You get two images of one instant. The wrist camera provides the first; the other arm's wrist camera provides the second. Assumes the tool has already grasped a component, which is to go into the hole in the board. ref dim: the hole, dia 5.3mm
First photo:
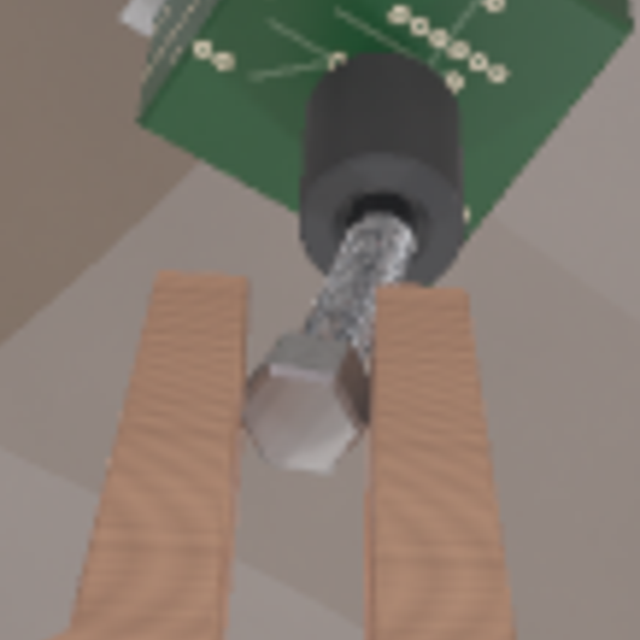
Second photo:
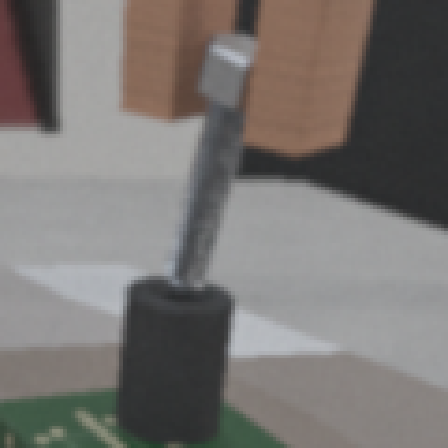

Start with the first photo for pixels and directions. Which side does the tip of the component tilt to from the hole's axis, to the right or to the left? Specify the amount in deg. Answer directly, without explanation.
right, 11 degrees
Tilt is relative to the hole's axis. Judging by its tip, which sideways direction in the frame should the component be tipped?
Left
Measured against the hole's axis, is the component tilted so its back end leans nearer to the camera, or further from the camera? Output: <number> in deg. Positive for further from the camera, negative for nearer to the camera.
-5
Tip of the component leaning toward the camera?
No
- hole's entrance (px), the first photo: (382, 229)
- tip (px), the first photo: (382, 240)
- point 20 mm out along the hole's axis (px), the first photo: (380, 381)
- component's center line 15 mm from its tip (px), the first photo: (338, 335)
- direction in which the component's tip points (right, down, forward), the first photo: [0.15, -0.54, 0.83]
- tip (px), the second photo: (183, 278)
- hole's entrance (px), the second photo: (181, 292)
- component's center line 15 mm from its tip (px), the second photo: (216, 157)
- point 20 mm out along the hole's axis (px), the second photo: (200, 115)
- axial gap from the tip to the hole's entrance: 1.6 mm
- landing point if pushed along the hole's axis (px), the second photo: (181, 292)
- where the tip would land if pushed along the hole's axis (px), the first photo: (382, 229)
